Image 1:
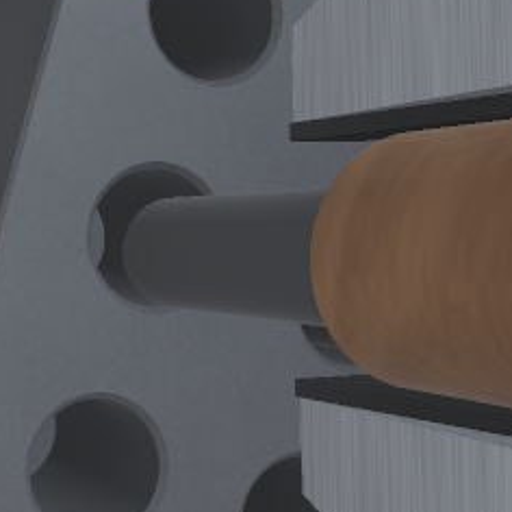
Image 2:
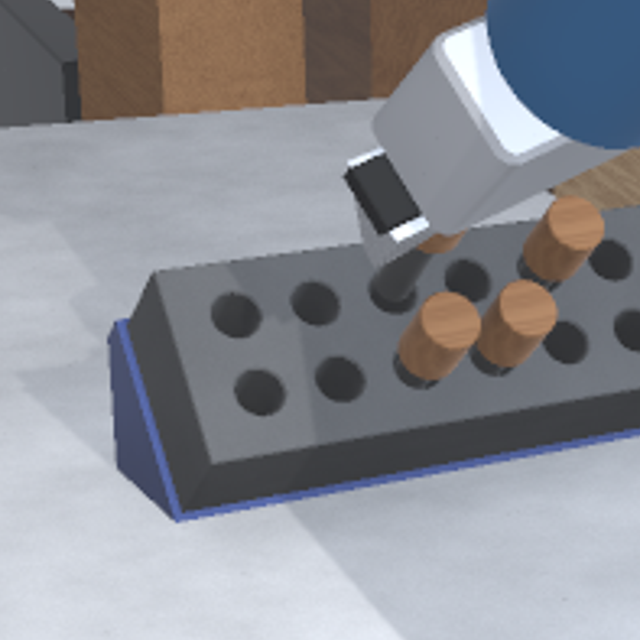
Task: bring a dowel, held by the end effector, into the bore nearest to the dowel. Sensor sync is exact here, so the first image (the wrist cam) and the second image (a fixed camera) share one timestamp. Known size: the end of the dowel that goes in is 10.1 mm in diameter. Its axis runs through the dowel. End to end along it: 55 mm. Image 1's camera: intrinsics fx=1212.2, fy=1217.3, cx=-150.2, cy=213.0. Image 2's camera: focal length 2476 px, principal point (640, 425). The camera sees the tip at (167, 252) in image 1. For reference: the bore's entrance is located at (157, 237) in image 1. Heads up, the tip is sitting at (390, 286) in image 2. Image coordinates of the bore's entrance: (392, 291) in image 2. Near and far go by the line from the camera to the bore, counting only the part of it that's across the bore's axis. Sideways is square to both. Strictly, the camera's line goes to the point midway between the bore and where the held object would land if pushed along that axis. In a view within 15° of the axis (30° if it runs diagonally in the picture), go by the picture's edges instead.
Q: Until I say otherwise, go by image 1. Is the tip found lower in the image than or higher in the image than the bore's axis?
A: lower

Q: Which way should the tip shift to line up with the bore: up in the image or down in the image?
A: up

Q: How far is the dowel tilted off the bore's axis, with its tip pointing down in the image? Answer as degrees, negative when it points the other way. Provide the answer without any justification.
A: 0

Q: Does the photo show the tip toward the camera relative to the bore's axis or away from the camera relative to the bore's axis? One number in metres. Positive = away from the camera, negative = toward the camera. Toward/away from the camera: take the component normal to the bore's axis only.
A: -0.0005

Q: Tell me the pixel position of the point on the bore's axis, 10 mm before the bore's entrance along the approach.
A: (210, 237)

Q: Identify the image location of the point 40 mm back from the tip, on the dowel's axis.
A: (475, 261)

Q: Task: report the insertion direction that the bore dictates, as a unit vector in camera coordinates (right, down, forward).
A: [-0.22, 0.02, 0.98]

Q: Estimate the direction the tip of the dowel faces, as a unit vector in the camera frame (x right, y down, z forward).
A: [-0.22, 0.02, 0.98]

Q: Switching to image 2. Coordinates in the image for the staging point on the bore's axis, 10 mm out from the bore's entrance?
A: (403, 274)

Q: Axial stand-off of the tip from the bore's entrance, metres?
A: 0.0029 m

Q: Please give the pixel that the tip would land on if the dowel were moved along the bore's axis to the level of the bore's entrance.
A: (387, 291)

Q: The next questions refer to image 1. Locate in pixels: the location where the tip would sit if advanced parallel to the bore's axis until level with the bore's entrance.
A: (153, 252)

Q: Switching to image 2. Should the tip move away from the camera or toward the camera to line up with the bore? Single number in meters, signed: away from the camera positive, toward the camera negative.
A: +0.0010

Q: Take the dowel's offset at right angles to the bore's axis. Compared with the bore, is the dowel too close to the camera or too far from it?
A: Too close
